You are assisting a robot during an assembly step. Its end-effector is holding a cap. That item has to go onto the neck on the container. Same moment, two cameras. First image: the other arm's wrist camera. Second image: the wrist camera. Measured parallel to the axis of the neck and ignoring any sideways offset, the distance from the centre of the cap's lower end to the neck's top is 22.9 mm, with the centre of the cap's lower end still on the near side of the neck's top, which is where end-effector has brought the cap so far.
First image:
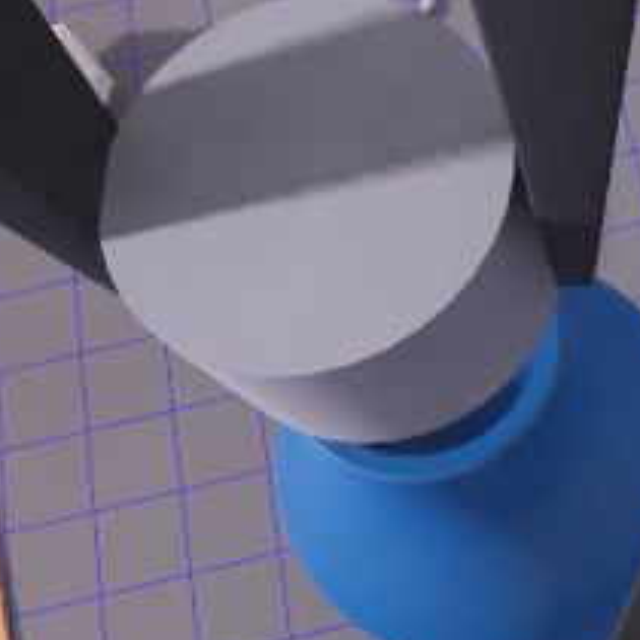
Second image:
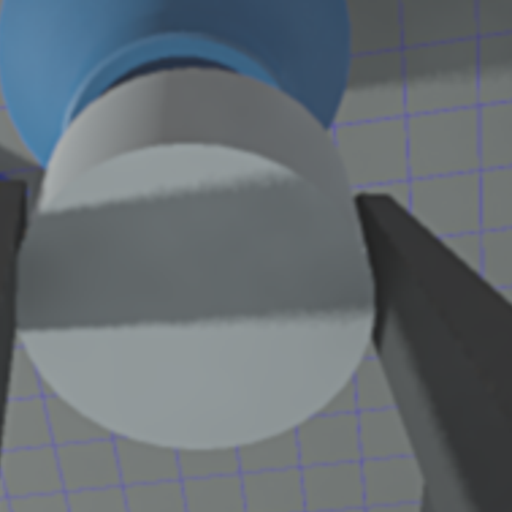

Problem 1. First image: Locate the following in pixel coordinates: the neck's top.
x=421, y=344

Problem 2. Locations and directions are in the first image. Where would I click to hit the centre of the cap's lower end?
x=384, y=268

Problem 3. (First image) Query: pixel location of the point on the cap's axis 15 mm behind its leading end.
x=337, y=213

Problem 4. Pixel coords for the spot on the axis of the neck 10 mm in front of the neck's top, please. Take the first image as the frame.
x=402, y=315

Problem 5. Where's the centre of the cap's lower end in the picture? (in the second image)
x=194, y=212

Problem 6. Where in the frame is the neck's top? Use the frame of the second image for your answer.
x=180, y=150

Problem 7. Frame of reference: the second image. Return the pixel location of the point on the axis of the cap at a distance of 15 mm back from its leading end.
x=191, y=268

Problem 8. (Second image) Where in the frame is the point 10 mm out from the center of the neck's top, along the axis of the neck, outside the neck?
x=182, y=176

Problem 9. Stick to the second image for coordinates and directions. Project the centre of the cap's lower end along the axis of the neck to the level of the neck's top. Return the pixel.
x=188, y=148

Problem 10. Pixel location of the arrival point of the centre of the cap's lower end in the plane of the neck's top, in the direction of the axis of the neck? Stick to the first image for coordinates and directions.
x=430, y=341

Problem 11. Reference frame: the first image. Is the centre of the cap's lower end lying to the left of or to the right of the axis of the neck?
right

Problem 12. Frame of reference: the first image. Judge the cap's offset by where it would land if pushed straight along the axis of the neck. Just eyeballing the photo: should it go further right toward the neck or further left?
It should go further left.

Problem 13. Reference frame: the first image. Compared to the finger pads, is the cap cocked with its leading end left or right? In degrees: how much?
6 degrees right

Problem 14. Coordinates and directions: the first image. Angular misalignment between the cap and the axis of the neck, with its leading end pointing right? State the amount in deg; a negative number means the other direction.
+4

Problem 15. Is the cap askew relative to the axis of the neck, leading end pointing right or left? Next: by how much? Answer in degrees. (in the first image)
4 degrees right
